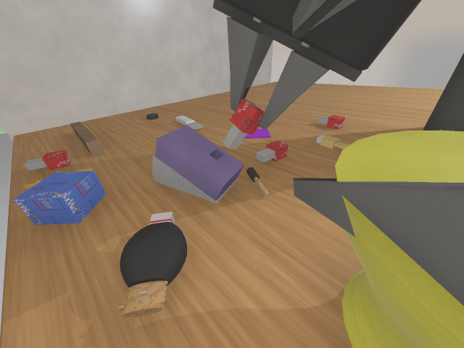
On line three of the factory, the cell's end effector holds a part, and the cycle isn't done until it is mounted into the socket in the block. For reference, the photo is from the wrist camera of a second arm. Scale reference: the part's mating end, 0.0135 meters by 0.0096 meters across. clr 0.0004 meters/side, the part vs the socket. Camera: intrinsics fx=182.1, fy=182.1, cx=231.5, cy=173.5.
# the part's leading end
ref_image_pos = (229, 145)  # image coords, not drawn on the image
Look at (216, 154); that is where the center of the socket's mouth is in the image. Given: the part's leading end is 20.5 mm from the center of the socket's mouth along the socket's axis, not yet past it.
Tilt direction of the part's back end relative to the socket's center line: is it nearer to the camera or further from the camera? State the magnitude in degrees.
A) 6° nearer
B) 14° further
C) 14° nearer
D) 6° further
B
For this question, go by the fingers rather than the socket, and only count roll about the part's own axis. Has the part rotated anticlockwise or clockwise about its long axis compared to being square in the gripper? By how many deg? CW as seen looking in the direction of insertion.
Hard to tell from this view: somewhere between 30° clockwise and 0°. A closer look or another angle would help.
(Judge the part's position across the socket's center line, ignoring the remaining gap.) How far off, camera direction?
6.4 mm too close to the camera.
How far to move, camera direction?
6.4 mm away from the camera.
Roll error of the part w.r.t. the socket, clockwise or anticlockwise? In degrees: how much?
Hard to tell from this view: somewhere between 25° clockwise and 5° anticlockwise. A closer look or another angle would help.
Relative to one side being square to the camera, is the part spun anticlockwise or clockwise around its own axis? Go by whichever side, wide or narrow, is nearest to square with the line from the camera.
clockwise
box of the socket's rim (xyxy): [208, 149, 224, 160]
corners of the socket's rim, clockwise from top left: (208, 154), (216, 149), (224, 154), (217, 160)
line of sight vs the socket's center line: 52°
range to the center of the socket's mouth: 19.4 cm
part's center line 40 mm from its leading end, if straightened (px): (245, 107)
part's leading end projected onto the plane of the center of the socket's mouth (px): (223, 161)
